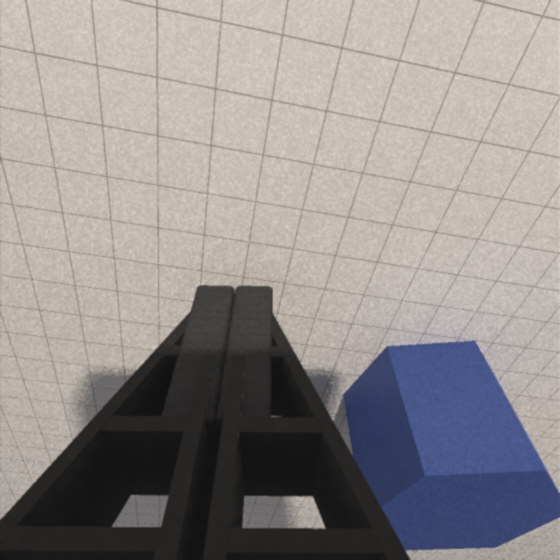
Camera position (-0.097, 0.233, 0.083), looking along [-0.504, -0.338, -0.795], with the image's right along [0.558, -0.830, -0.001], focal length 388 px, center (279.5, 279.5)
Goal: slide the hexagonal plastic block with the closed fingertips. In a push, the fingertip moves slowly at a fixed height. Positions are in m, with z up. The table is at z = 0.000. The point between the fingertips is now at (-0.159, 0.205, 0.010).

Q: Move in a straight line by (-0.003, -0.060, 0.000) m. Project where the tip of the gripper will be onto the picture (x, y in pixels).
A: (399, 402)

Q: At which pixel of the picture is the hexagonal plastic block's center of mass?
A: (440, 444)

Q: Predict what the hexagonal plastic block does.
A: It slides along with almost no turn.

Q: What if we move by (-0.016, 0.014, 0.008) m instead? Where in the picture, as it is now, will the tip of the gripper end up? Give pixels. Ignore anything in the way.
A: (153, 354)

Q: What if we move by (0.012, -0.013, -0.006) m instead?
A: (306, 293)

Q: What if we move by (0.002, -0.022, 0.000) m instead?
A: (313, 344)

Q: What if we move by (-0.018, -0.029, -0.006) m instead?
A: (289, 376)
